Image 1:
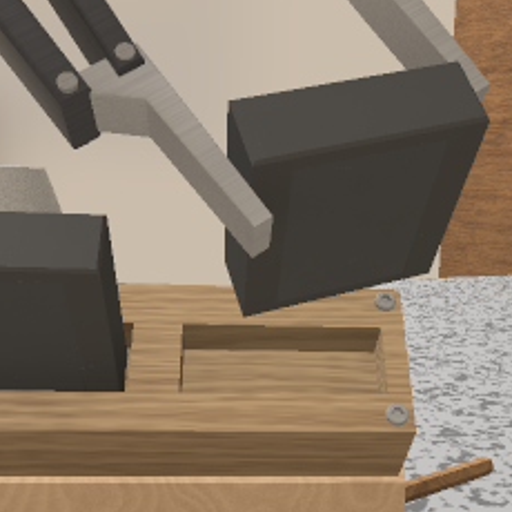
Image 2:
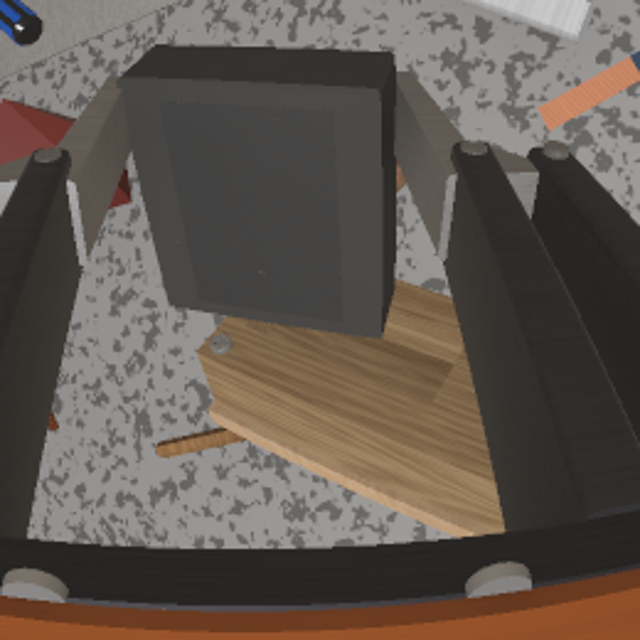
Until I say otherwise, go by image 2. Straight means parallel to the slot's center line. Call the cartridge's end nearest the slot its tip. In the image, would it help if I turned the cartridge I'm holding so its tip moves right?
Yes
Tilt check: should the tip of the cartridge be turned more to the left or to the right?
right
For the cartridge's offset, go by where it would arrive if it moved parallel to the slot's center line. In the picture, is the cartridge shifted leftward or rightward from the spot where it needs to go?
It's shifted leftward.
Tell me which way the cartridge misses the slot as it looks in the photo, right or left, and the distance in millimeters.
Left, 18.7 millimeters
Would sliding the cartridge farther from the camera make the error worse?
No
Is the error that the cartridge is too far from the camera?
No
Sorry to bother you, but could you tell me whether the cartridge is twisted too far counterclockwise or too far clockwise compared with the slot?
Counterclockwise
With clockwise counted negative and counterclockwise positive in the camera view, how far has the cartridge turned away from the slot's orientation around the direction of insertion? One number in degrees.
+17°
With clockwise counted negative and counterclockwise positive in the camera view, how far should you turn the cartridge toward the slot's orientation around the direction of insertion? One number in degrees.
-17°
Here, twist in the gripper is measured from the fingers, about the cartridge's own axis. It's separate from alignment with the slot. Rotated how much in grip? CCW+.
-19°
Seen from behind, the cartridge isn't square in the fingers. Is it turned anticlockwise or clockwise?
clockwise
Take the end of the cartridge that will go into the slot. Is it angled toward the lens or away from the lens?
Toward the lens
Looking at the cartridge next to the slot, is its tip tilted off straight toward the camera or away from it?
Its tip is tilted off toward the camera.
